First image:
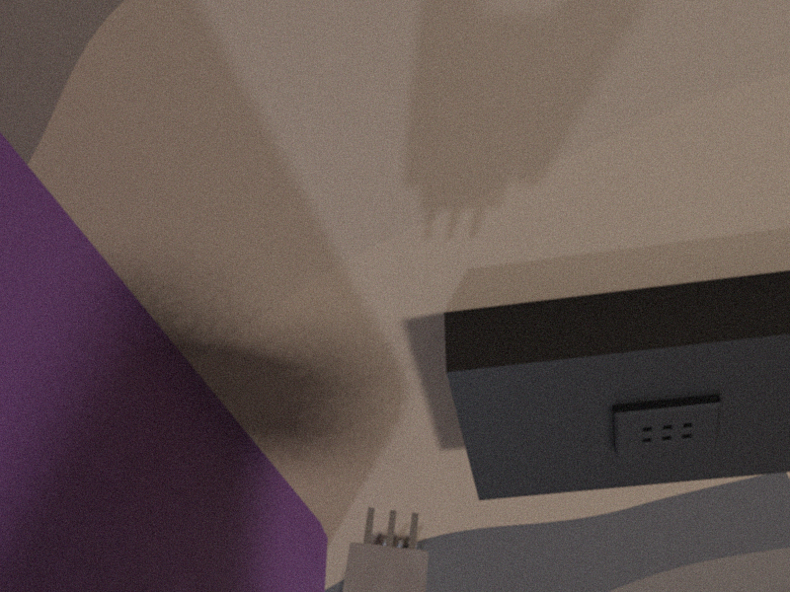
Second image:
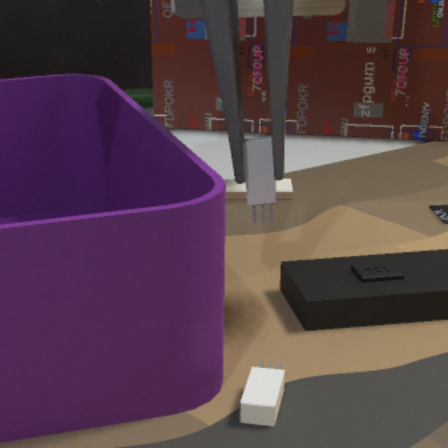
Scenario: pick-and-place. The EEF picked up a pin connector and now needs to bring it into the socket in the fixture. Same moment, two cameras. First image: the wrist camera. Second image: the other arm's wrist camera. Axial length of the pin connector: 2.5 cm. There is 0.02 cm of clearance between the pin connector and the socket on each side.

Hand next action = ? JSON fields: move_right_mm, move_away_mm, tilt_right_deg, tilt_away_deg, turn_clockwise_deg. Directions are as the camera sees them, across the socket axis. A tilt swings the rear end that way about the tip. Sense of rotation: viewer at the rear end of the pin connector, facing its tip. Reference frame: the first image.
{"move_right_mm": 34.2, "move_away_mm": 9.4, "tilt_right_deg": 4, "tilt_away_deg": 9, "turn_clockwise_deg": -15}
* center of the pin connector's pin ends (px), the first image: (392, 518)
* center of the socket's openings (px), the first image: (667, 433)
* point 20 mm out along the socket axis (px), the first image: (699, 580)
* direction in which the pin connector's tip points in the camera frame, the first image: [0.09, -0.64, 0.76]
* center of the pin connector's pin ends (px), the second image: (263, 221)
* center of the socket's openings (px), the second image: (377, 269)
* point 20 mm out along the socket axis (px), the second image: (383, 206)
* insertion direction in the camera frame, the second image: [0.04, 0.87, 0.49]
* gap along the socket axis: 14 mm
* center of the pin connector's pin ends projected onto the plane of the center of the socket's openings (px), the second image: (261, 265)
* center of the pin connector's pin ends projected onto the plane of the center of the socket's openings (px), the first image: (393, 416)
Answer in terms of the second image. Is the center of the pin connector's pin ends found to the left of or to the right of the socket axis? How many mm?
left, 35 mm
